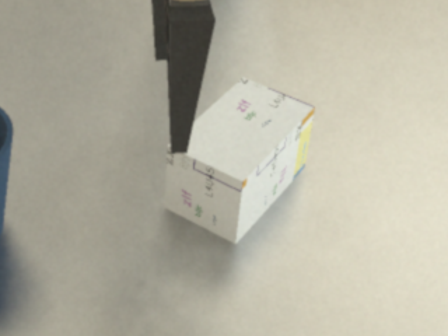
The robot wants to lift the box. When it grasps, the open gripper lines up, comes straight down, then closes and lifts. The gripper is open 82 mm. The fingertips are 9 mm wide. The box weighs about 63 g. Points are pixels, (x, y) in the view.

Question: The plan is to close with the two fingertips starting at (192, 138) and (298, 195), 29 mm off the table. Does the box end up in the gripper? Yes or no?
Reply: Yes
